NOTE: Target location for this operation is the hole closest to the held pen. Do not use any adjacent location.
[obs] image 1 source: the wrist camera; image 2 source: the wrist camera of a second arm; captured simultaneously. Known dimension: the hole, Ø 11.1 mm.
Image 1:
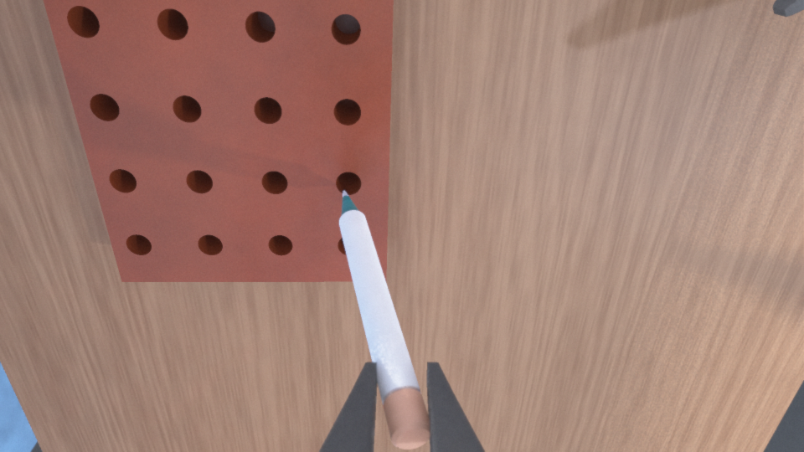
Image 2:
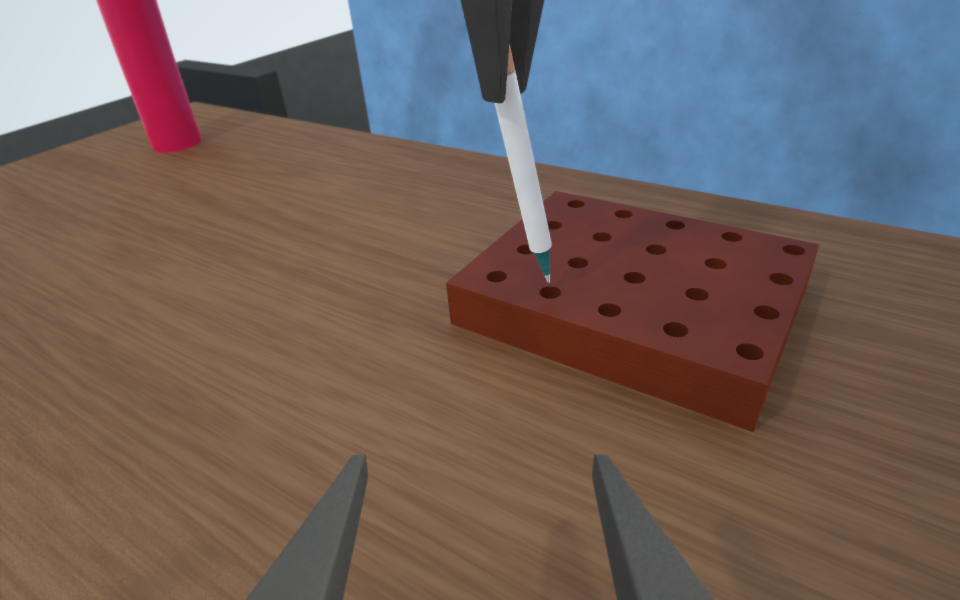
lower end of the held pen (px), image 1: [344, 191]
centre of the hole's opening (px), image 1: [348, 183]
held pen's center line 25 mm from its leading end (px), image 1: [353, 224]
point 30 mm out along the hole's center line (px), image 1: [345, 216]
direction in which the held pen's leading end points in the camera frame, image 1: [-0.23, -0.56, 0.79]
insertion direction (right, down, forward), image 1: [-0.05, -0.49, 0.87]
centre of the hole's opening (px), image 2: [550, 292]
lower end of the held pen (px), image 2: [548, 282]
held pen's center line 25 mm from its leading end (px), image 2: [539, 242]
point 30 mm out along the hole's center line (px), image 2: [550, 240]
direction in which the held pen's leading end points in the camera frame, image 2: [0.24, 0.73, 0.64]
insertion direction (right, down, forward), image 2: [0.07, 0.82, 0.57]
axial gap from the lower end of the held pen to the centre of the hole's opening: 5 mm
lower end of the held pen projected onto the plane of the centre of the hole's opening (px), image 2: [548, 289]
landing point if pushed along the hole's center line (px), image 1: [344, 187]
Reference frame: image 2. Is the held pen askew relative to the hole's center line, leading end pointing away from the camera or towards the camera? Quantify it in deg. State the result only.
7° away
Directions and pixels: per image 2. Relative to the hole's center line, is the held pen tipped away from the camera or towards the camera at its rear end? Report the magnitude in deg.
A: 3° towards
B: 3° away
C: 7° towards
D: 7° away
C
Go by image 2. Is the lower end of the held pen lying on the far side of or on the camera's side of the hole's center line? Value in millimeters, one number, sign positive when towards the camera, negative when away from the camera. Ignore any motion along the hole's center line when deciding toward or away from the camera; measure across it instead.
-2
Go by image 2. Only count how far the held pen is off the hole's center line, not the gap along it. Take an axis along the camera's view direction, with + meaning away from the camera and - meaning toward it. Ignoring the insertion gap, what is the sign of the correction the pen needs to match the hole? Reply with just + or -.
-
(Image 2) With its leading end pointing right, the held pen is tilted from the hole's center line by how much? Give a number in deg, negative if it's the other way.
10
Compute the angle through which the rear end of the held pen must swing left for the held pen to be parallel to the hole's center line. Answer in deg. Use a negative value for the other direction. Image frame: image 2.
-10
